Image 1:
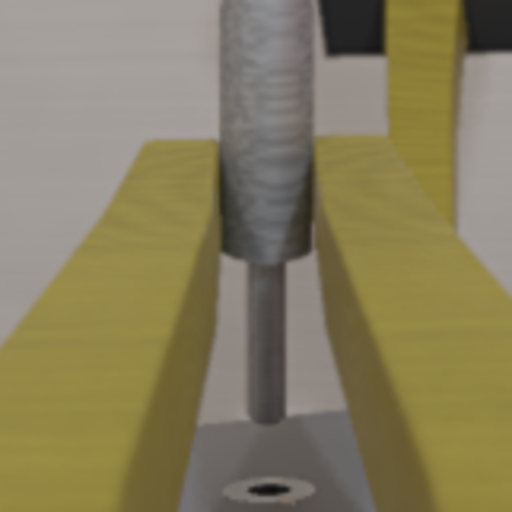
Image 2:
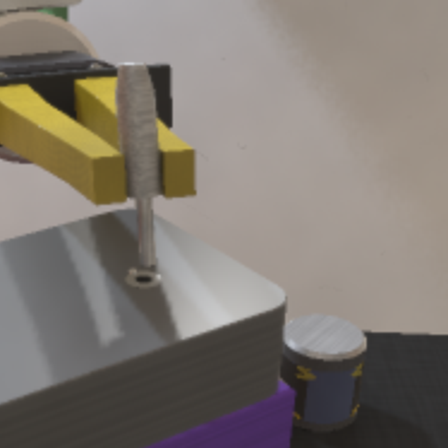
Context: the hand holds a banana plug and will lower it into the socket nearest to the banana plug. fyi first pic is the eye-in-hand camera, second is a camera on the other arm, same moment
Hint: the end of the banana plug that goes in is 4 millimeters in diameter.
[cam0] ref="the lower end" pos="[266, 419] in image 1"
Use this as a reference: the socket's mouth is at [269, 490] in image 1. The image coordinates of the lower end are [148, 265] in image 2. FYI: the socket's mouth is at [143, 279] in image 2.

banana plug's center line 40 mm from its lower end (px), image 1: [266, 33]
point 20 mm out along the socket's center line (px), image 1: [263, 285]
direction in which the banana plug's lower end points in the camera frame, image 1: [0.00, 0.99, 0.12]
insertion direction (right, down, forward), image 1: [0.03, 1.00, -0.07]
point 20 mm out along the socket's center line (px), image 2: [143, 205]
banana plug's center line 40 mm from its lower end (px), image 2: [135, 103]
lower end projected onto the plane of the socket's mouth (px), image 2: [148, 287]
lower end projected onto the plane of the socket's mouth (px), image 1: [268, 478]
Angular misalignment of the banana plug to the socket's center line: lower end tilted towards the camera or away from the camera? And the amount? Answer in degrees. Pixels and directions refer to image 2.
towards, 10°
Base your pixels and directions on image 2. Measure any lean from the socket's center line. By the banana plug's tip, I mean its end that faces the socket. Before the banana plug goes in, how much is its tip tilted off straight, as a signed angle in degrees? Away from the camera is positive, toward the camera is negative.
-10°
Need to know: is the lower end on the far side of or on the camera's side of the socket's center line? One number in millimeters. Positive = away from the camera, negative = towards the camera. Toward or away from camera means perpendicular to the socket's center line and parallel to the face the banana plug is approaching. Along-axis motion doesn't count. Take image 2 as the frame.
-4.3
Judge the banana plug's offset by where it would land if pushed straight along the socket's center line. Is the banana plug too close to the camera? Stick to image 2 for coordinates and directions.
Yes.
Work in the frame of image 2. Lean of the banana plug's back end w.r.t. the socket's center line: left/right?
left
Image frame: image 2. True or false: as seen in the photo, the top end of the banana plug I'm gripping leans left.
True
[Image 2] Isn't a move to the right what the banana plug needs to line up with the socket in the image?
No
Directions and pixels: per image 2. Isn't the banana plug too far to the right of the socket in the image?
Yes
